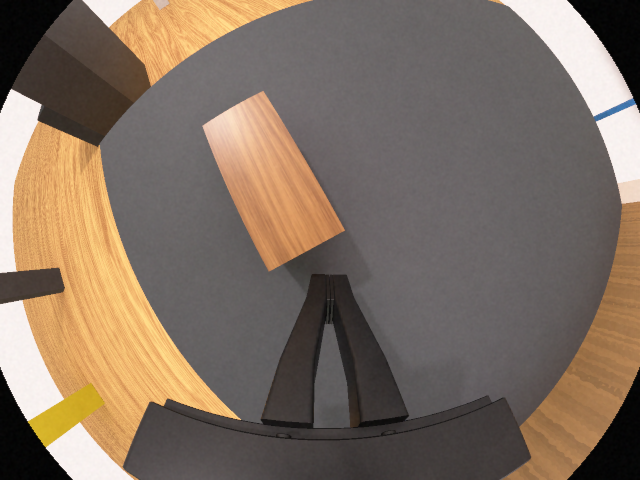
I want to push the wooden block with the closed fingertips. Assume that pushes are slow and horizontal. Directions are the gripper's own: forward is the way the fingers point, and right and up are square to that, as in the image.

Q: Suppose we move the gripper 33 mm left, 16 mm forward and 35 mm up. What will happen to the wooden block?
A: It slides, and turns clockwise by about 10° (seen from above).

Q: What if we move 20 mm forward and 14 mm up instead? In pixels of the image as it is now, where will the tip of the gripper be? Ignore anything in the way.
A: (328, 254)

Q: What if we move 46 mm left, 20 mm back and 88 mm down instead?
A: (272, 374)

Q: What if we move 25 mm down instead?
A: (327, 313)

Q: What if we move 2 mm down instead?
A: (328, 289)

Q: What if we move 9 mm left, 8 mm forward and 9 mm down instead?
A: (315, 290)

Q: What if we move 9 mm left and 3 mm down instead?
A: (315, 289)
